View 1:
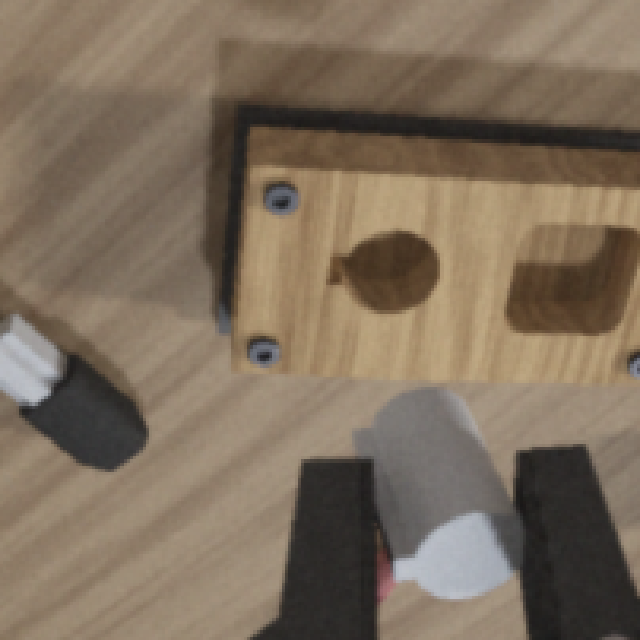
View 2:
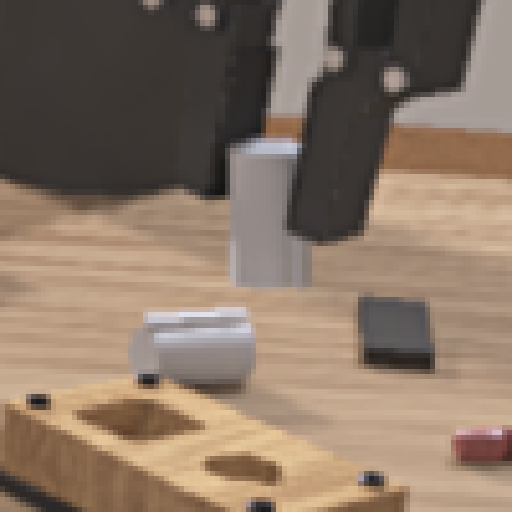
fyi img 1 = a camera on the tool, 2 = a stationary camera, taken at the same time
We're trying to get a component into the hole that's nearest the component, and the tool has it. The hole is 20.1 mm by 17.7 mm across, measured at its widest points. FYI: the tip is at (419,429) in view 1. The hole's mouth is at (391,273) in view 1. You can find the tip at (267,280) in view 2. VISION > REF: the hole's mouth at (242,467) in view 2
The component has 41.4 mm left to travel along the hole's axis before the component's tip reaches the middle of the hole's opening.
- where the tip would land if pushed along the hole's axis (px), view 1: (387,280)
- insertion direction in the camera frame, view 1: [-0.04, -0.37, 0.93]
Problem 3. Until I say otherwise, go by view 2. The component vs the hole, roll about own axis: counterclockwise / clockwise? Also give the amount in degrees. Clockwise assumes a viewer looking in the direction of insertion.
10° counterclockwise
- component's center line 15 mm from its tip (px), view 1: (445,493)
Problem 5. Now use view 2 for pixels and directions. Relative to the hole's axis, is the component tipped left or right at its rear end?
left
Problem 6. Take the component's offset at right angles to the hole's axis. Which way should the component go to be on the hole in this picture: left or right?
left
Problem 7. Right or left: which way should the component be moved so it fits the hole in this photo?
left
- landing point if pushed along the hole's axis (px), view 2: (249,467)
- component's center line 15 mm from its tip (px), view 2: (267,209)
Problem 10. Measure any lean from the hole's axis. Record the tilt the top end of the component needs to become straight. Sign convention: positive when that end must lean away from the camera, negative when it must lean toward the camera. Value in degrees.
-2°
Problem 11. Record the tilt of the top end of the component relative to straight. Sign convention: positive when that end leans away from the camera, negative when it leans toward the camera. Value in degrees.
2°
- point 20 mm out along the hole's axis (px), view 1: (406,338)
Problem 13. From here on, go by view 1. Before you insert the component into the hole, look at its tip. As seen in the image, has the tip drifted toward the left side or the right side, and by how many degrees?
The left side, 6 degrees
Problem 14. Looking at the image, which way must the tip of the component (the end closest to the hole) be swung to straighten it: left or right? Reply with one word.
right
